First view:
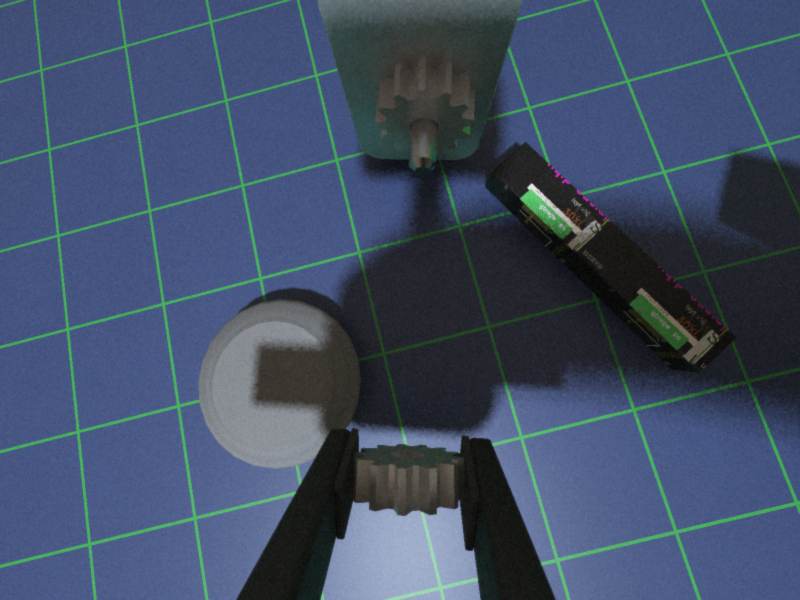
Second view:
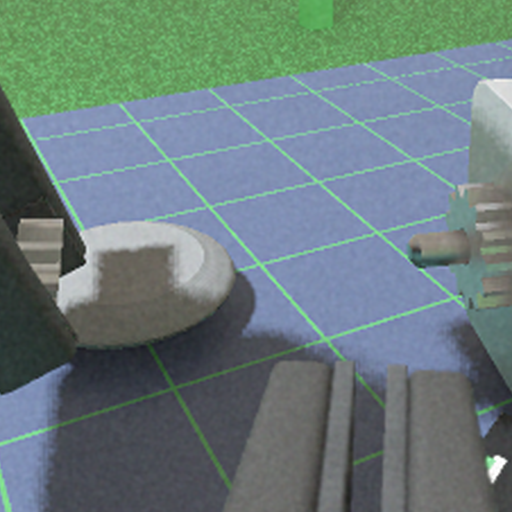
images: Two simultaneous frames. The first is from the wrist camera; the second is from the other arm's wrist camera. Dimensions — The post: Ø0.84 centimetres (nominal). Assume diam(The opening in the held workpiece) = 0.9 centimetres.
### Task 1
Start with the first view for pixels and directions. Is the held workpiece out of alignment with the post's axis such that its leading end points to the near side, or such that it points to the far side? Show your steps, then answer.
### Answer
If it were straight, the held workpiece would be seen about 108° from end-on
It's seen about 101° from end-on
Its back end leans 108 - 101 = 7° to the near side, so its leading end points to the far side
=> far side
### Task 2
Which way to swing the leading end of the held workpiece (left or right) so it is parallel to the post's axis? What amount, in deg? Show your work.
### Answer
Leading end at [408, 454]
10 mm back along its center line: [407, 494]
If it were straight, that would be at [406, 492]
The difference has a component of 1.2 px right
At about 3.66 px/mm, that's 1.2 / 3.66 = 0.3 mm
Its back end leans asin(0.3 / 10) = 2° that way, so its leading end points left
=> 2° right
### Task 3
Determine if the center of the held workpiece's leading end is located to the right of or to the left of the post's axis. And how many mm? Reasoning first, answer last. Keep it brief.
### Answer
Leading end at [408, 454], post at [422, 170]
Gap along the axis ≈ 84.0 mm
Pushed straight on, it lands at [420, 171]
Its miss has a component of 1.8 px left
Scale that way ≈ 3.21 px/mm
Offset = 1.8 / 3.21 = 0.6 mm
=> 0.6 mm left
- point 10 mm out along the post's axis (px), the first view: [420, 201]
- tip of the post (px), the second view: [408, 252]
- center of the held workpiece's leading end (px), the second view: [58, 287]
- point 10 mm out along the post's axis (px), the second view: [370, 255]
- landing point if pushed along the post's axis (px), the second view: [408, 253]
